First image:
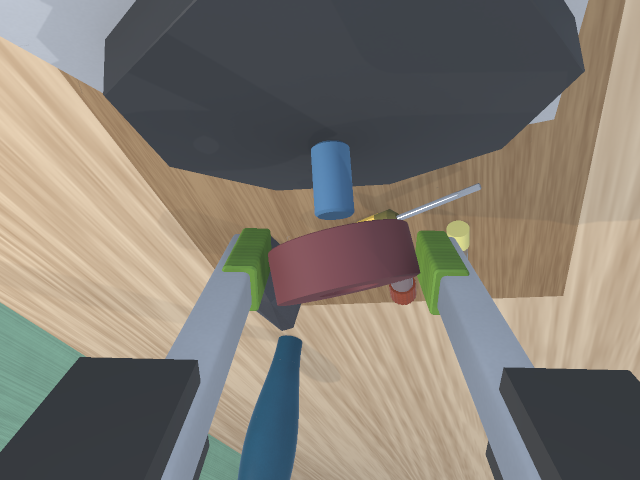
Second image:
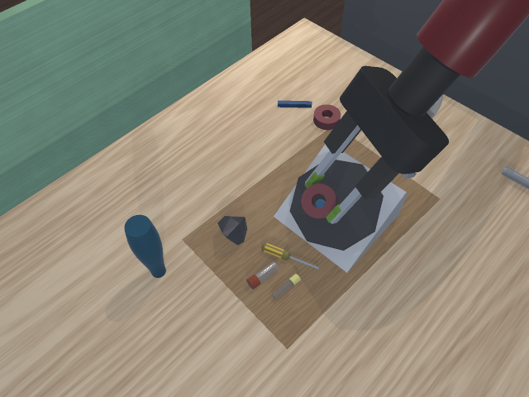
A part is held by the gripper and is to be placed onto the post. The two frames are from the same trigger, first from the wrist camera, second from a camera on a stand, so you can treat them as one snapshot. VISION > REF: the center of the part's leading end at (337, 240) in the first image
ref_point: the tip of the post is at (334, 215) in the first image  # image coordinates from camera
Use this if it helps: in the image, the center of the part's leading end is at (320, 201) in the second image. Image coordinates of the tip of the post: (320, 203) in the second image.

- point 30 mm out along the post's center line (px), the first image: (341, 311)
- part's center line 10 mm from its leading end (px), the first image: (344, 272)
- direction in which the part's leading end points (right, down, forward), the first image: [-0.21, -0.96, 0.18]
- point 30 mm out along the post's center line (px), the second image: (314, 199)
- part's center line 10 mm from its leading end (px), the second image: (319, 201)
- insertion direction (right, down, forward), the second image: [0.35, 0.18, 0.92]
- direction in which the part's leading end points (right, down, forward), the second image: [0.28, 0.06, 0.96]
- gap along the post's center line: 8.6 mm
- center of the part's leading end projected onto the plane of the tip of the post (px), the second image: (322, 202)
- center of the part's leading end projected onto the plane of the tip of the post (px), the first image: (335, 213)

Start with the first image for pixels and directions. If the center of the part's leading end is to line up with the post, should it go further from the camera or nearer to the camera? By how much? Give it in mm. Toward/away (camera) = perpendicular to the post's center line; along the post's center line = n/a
3.1 mm further

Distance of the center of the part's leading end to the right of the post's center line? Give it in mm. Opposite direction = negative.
0.3

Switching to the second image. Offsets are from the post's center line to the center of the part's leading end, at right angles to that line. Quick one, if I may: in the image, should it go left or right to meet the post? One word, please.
left

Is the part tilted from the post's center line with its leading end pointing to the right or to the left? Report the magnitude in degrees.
4.3° left
